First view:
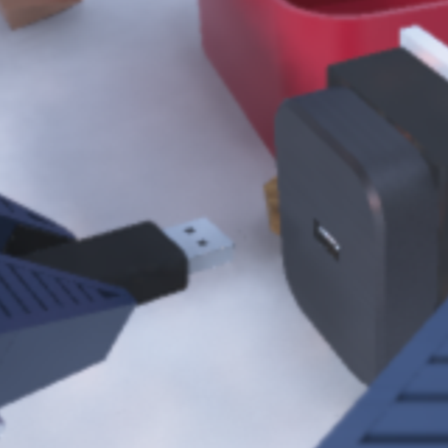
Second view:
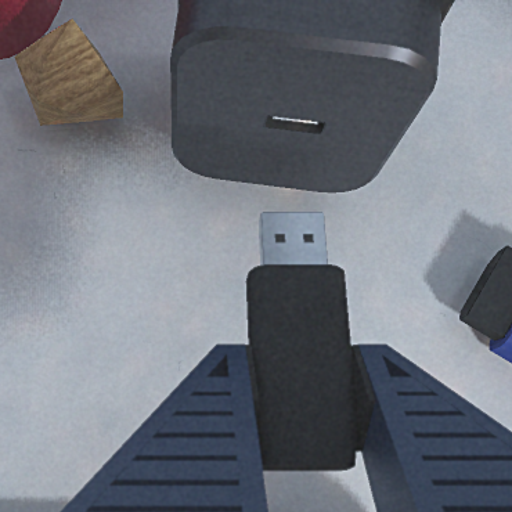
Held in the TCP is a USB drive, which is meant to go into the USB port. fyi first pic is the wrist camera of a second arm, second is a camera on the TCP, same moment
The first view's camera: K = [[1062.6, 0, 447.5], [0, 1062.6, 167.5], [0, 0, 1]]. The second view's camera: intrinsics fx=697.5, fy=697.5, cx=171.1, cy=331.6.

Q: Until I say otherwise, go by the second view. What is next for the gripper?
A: Tilt the USB drive's back end 9 degrees left and 6 degrees to the far side, pivoting on its leading end. Move the USB drive 0.13 cm left and 1.04 cm to the far side. Then slide it straight in.

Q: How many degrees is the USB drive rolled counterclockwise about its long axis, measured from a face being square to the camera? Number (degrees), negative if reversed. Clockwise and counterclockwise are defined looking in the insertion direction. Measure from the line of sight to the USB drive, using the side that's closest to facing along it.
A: -11

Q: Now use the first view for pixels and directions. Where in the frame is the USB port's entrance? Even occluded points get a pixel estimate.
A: (326, 241)

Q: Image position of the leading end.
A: (219, 238)

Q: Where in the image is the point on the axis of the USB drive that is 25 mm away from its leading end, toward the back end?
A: (108, 272)

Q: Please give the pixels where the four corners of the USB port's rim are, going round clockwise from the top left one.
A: (313, 219), (339, 246), (339, 263), (314, 235)

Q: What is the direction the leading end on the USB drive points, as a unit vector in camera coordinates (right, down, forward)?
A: [0.74, -0.23, 0.63]

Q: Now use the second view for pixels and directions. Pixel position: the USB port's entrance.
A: (294, 124)

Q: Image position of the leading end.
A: (290, 217)

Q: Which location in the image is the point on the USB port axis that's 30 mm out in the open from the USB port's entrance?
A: (279, 257)

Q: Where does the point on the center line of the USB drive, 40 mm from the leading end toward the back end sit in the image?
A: (303, 422)

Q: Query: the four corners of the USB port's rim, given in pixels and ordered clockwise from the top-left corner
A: (267, 115), (325, 122), (320, 133), (264, 126)

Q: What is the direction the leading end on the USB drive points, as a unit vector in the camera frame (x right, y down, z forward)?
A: [0.00, -0.94, 0.33]

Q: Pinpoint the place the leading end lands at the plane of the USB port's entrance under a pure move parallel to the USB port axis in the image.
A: (303, 99)

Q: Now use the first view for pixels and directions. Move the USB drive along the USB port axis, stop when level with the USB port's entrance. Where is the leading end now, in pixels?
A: (325, 203)

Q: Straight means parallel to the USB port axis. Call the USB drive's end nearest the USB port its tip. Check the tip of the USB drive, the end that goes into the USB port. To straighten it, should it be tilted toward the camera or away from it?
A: Toward the camera

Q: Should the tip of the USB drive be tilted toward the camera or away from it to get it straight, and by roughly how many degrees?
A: Toward the camera, 11°
